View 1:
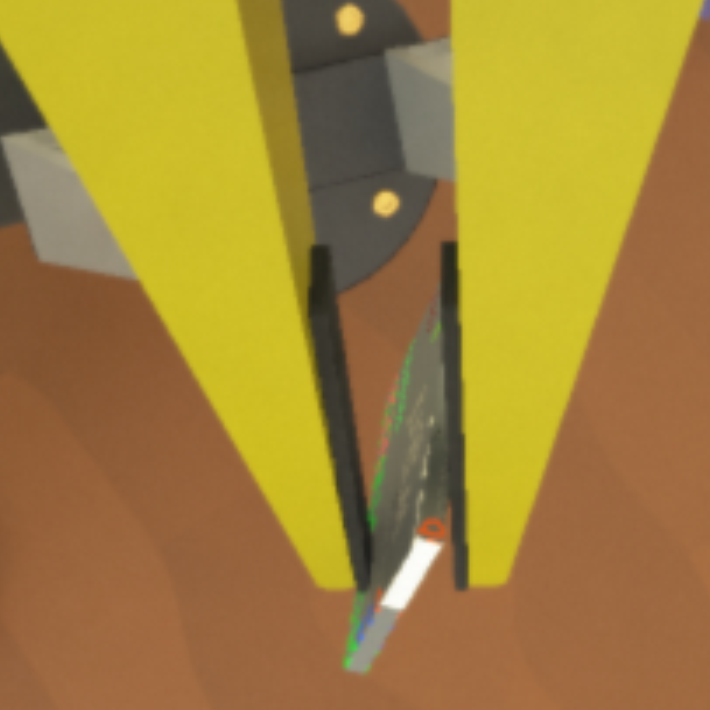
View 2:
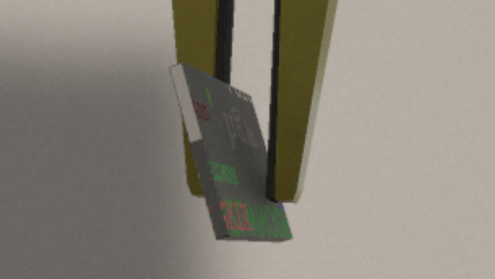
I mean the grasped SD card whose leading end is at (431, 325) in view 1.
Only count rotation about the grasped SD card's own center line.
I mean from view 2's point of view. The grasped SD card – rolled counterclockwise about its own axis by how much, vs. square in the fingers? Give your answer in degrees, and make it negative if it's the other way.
19

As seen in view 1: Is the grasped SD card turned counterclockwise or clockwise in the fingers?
Clockwise

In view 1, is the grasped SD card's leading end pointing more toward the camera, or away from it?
Away
